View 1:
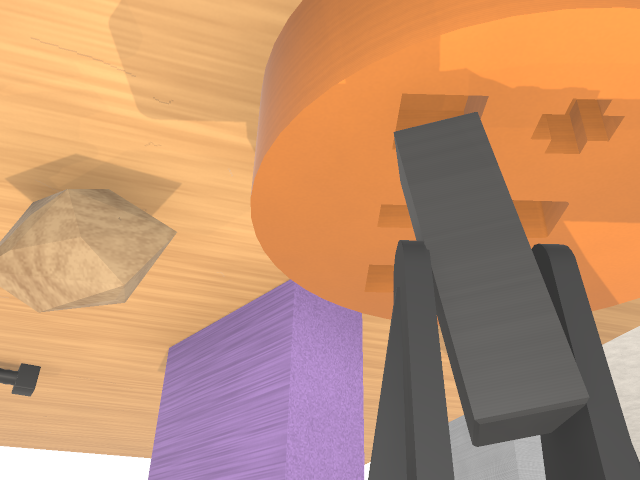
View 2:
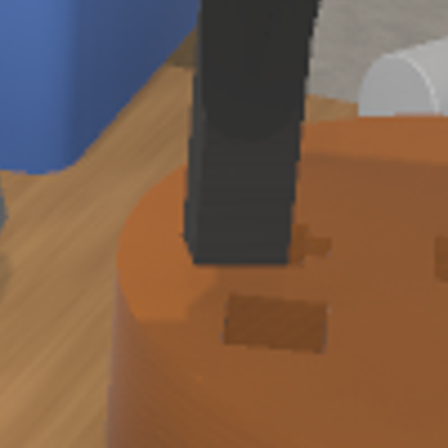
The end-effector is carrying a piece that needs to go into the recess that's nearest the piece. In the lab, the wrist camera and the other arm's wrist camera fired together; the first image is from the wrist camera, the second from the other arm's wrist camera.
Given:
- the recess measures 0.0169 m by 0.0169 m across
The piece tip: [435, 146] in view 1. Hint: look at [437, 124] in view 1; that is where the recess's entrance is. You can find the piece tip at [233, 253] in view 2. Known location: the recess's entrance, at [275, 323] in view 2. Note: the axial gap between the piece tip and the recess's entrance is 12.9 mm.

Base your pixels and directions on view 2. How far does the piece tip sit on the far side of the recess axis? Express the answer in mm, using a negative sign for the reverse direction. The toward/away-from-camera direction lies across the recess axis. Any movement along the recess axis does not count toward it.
-3
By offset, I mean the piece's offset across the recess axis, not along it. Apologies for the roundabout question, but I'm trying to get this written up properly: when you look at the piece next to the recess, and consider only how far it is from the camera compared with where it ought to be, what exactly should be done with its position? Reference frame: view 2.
Move it farther from the camera
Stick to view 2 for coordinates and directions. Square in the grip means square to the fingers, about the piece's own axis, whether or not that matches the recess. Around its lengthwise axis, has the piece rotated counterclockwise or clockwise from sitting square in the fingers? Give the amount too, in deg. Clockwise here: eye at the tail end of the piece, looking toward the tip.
counterclockwise, 12°
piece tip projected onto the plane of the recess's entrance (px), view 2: [225, 326]
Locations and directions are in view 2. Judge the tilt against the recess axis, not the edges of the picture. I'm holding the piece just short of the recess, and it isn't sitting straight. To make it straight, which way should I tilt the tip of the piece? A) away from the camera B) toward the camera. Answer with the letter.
A
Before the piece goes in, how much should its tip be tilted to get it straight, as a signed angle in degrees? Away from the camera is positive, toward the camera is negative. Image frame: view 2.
+9°
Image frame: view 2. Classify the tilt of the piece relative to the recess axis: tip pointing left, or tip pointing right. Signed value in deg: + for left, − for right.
-2
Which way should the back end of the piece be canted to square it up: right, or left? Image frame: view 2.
It should be canted right.
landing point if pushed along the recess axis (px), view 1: [430, 95]
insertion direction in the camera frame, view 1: [0.02, -0.86, 0.52]
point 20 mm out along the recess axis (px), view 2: [291, 208]
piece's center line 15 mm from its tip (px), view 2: [242, 156]
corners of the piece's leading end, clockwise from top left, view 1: [396, 131], [473, 112], [471, 160], [402, 177]
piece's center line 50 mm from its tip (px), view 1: [523, 414]
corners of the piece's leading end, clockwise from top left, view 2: [185, 240], [268, 240], [283, 267], [196, 267]
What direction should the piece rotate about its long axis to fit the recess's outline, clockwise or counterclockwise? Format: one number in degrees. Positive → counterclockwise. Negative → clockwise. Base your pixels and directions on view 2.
-12
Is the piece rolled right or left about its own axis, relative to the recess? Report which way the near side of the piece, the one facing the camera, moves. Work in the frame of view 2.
right
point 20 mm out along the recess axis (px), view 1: [445, 203]
